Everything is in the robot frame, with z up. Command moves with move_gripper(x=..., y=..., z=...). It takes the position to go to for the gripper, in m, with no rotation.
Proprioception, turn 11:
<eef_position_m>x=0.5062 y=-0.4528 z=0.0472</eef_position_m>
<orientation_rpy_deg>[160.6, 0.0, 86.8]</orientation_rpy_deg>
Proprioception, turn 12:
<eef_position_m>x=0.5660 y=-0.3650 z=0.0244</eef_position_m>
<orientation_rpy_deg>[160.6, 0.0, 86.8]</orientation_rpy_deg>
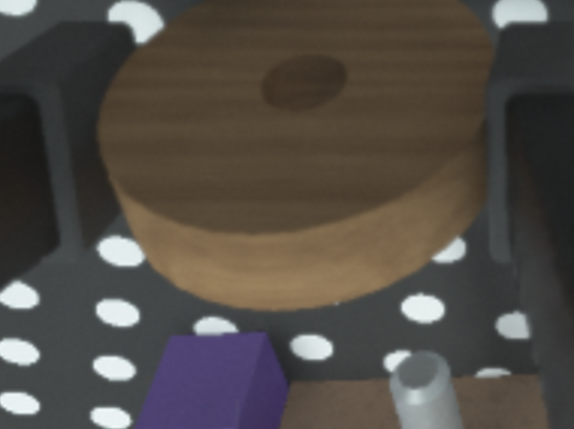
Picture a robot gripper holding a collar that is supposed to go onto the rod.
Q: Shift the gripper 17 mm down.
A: move_gripper(x=0.5660, y=-0.3650, z=0.0074)
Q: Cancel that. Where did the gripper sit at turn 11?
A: x=0.5062 y=-0.4528 z=0.0472
